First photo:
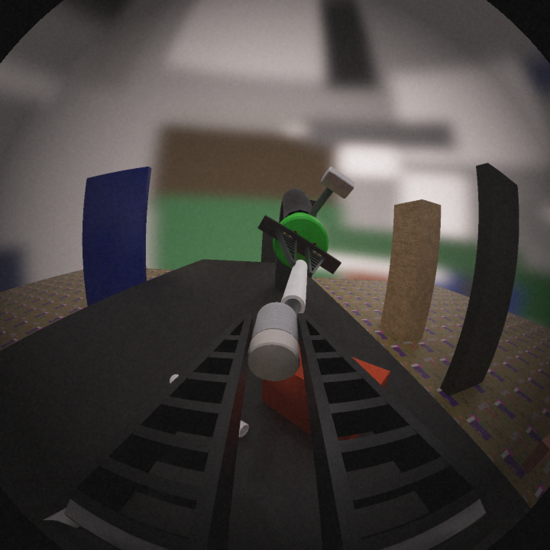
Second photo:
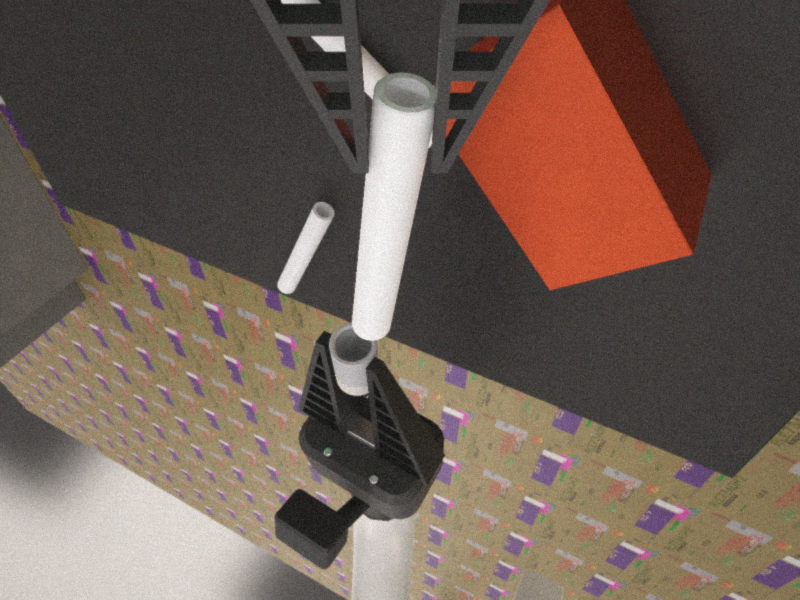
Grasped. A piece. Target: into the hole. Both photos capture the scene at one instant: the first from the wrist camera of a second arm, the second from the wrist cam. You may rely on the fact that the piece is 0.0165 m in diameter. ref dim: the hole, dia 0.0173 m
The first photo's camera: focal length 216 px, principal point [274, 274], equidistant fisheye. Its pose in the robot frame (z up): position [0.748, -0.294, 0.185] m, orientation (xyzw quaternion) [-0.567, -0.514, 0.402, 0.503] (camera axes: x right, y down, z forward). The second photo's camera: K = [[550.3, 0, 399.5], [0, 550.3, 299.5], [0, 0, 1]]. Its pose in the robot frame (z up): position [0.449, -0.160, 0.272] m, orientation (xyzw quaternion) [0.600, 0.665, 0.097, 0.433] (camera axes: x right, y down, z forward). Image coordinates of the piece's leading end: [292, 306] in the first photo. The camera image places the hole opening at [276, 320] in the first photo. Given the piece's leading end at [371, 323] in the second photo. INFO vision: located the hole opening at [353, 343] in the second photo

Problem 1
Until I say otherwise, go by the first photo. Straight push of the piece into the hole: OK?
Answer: Not yet. Tilt the piece's rear end 6 deg left and 4 deg toward the camera, pivoting on its leading end. Shift the piece 9.3 mm left and 2.9 mm toward the camera. Then guide it straight in.
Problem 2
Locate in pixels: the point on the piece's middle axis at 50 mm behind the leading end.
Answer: [297, 283]
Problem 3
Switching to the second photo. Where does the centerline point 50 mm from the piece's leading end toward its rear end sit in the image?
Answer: [382, 252]
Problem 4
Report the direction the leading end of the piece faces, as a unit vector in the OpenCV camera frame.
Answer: [-0.12, 0.53, 0.84]
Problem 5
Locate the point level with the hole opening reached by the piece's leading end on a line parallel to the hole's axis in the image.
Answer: [373, 347]
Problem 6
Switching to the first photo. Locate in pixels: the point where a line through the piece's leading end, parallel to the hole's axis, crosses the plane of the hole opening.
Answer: [293, 325]
